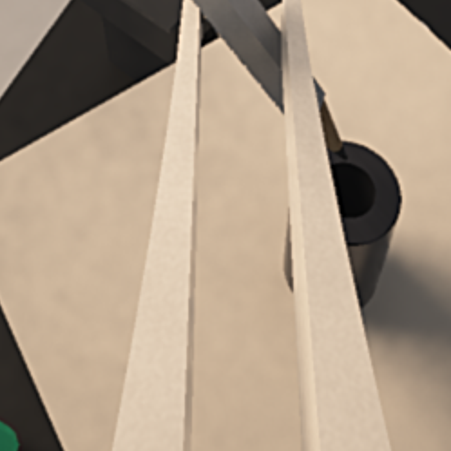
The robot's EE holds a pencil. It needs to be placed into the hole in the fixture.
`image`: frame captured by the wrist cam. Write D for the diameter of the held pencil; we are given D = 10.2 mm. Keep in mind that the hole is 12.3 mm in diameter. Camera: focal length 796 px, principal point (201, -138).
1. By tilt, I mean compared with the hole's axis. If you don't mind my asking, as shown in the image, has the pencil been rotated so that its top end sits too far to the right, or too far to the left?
Its top end sits 25.5° too far to the left.

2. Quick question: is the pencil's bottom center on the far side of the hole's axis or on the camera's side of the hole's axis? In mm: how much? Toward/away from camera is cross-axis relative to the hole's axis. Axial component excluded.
5.1 mm to the far side

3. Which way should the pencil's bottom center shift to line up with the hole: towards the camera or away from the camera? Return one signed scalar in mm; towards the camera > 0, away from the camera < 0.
5.1
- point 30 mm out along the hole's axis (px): (362, 113)
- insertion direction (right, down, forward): [0.02, 0.75, 0.66]
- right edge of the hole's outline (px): (375, 198)
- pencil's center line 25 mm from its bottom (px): (299, 98)
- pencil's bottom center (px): (345, 158)
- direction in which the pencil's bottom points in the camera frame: [0.46, 0.68, 0.57]
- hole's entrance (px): (346, 189)
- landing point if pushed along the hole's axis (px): (343, 165)
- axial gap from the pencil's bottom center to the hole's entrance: 3.4 mm
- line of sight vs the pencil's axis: 33.3°
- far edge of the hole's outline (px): (351, 163)
